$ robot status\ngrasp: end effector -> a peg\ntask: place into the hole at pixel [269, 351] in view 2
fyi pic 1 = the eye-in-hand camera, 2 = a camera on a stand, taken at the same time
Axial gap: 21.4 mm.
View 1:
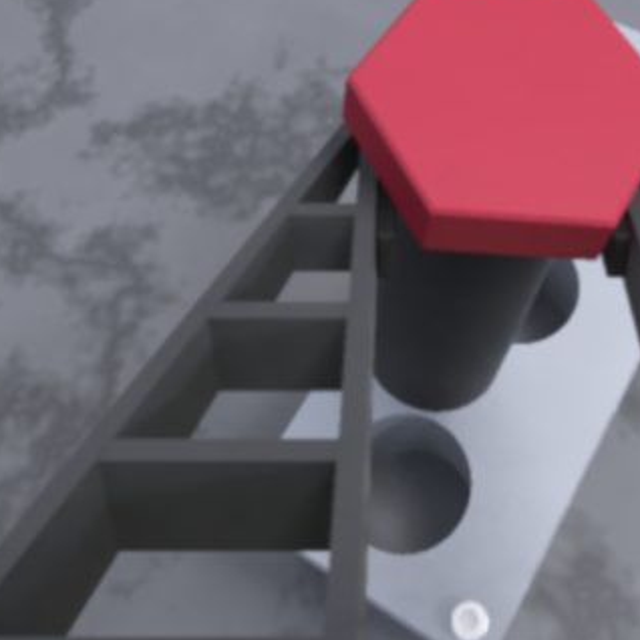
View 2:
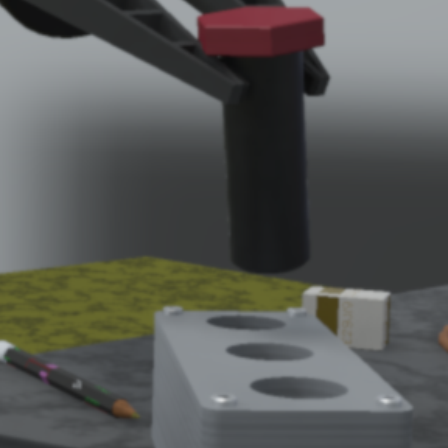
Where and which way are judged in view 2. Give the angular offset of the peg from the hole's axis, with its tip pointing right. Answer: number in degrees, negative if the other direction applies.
4

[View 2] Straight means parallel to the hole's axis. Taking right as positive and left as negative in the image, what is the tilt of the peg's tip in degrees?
4°

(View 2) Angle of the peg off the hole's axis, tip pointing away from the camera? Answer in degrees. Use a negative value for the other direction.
11

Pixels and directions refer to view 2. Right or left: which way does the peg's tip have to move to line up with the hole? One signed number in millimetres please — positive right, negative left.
0.6

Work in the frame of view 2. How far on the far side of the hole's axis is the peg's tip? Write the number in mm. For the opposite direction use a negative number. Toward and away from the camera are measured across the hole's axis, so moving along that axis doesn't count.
25.3
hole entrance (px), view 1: (517, 284)
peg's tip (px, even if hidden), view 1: (432, 348)
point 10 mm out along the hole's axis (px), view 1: (518, 264)
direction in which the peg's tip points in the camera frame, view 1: [-0.11, 0.58, 0.81]
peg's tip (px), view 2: (270, 262)
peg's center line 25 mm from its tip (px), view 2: (266, 180)
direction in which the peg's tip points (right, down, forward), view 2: [0.07, 0.96, 0.25]
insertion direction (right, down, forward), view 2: [-0.03, 1.00, 0.08]
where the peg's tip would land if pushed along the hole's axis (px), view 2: (268, 334)
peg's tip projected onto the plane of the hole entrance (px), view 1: (437, 383)

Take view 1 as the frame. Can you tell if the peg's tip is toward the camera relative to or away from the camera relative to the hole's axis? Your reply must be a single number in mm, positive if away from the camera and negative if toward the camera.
-19.7
